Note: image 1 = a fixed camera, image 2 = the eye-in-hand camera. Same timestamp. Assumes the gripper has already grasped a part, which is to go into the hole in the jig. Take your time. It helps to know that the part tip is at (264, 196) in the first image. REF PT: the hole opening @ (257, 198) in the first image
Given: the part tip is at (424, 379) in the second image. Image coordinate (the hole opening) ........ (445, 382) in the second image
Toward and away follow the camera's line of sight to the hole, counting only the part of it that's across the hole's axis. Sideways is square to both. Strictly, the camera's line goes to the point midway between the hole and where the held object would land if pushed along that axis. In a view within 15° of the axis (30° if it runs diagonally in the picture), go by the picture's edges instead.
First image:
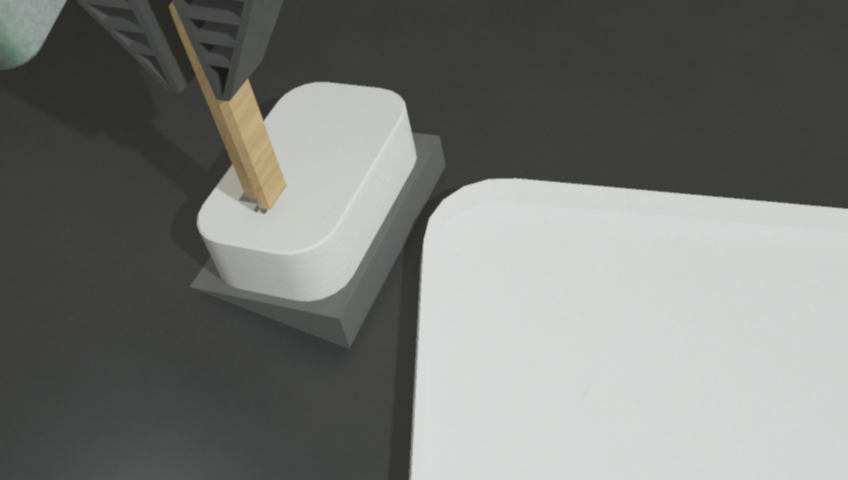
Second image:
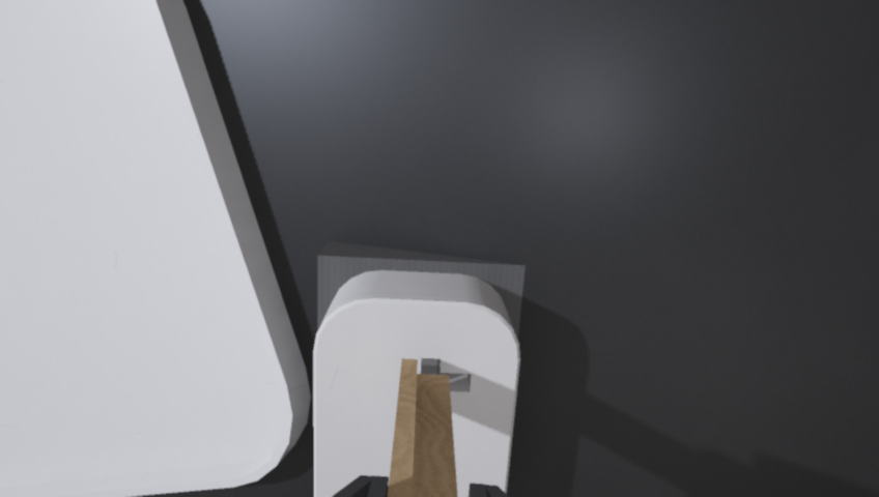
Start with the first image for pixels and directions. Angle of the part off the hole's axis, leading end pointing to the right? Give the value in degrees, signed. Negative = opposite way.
0
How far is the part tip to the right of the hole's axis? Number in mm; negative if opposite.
2
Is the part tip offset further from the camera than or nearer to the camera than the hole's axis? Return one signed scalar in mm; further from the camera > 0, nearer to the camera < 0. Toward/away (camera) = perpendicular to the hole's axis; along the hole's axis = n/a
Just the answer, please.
-5
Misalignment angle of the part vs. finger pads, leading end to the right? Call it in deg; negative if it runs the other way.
3
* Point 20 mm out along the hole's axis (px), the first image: (235, 143)
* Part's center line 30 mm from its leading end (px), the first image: (230, 109)
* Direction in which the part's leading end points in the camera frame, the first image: [0.16, 0.68, 0.71]
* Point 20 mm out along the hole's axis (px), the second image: (448, 439)
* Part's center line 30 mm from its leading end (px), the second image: (423, 479)
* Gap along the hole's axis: 3 mm
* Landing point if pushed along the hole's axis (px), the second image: (424, 371)
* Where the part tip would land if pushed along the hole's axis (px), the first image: (267, 205)
